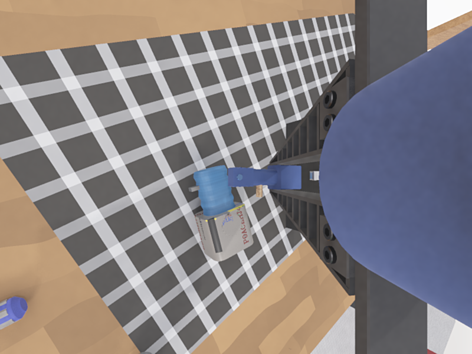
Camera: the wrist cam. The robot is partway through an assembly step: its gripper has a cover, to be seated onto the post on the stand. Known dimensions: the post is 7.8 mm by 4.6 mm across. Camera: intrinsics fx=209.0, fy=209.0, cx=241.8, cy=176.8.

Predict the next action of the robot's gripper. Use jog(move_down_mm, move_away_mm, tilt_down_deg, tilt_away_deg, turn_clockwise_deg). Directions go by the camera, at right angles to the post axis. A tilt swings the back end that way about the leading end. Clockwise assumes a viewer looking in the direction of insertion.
jog(-1.5, -1.6, 0, 0, 0)
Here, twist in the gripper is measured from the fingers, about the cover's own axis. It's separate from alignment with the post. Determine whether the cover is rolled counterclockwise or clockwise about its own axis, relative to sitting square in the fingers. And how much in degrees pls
0°
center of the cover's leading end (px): (294, 177)
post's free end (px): (311, 175)
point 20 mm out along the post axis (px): (295, 175)
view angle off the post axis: 38°
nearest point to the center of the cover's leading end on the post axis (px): (295, 175)
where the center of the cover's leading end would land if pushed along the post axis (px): (309, 177)
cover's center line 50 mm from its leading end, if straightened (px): (244, 177)
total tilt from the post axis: 0°
